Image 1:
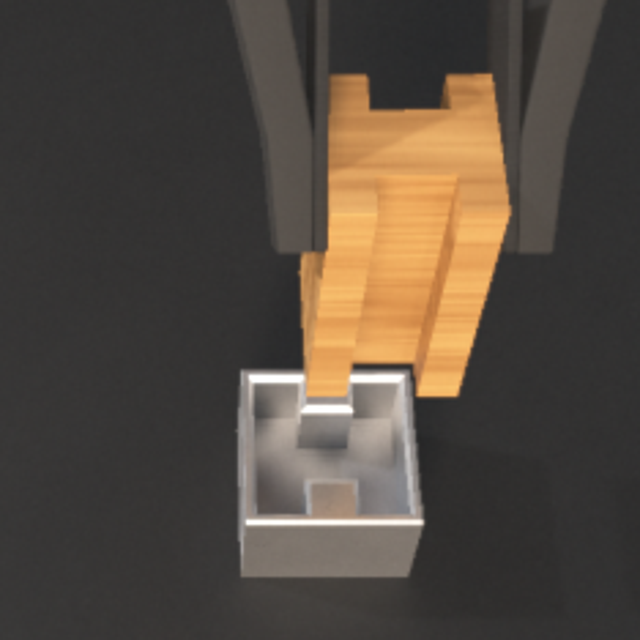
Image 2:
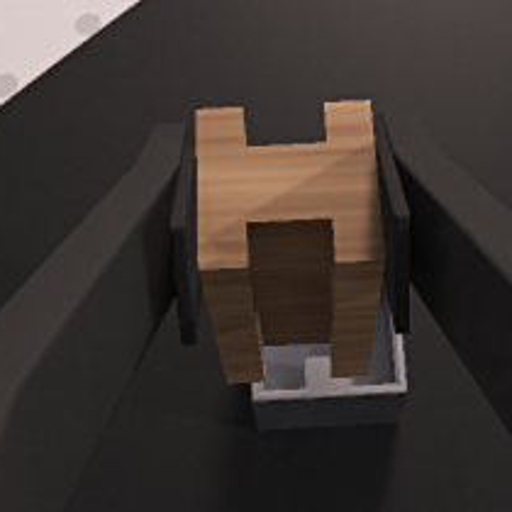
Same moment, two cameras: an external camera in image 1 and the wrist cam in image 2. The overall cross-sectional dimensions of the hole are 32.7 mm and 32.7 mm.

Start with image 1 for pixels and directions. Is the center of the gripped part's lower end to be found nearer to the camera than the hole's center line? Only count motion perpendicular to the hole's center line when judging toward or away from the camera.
no
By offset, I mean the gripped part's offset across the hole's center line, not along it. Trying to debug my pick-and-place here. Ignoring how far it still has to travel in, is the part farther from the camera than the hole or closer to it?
Farther
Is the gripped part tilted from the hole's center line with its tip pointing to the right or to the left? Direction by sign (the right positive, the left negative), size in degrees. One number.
0.0
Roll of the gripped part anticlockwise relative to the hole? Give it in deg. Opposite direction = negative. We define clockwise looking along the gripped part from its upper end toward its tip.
0.0
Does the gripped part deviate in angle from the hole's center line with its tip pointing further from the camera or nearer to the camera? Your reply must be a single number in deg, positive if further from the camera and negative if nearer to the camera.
0.0
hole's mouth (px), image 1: [329, 444]
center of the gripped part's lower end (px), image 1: [376, 332]
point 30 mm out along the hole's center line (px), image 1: [341, 374]
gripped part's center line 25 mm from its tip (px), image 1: [389, 264]
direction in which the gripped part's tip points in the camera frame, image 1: [0.03, 0.52, 0.85]
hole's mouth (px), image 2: [325, 323]
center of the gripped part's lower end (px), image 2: [294, 314]
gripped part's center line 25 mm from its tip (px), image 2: [292, 270]
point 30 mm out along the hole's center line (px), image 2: [326, 277]
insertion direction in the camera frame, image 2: [0.02, 0.43, 0.90]
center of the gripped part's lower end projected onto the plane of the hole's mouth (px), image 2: [296, 359]
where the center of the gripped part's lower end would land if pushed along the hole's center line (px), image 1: [362, 407]
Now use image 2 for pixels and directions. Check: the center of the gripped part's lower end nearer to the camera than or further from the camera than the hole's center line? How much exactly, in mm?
9.3 mm nearer
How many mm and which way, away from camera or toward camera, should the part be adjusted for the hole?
9.3 mm away from the camera.
